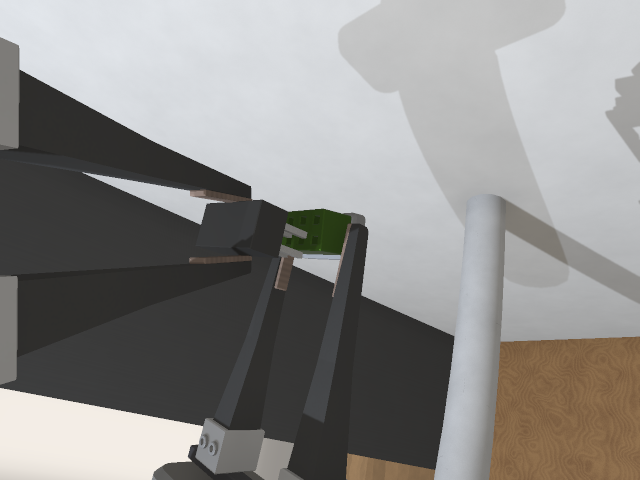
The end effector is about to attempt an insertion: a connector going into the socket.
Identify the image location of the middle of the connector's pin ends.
(281,244)
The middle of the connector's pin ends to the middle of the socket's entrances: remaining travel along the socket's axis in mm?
5.1 mm
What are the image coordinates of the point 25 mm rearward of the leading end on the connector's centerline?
(231,226)
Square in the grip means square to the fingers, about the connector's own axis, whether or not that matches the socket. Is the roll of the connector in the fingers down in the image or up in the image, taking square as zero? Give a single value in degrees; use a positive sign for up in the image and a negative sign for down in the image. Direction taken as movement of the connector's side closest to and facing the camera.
-1
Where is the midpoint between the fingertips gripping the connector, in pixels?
(245,229)
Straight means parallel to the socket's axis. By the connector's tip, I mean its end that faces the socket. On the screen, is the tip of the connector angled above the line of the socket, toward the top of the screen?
No
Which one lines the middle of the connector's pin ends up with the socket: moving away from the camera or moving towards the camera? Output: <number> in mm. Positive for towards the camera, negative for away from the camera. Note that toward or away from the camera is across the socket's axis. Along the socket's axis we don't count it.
0.8
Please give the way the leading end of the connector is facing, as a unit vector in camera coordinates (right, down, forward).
[0.64, 0.27, 0.72]
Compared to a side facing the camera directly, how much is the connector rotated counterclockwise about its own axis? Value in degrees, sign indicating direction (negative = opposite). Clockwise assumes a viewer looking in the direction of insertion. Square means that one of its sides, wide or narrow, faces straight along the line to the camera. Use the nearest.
12
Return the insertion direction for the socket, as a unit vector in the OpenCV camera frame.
[0.72, 0.14, 0.68]
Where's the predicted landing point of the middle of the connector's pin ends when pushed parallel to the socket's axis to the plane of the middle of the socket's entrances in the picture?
(290,246)
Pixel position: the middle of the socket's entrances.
(295,230)
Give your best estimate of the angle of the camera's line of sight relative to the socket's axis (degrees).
51°
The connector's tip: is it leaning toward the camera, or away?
away
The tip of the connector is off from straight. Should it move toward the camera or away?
toward
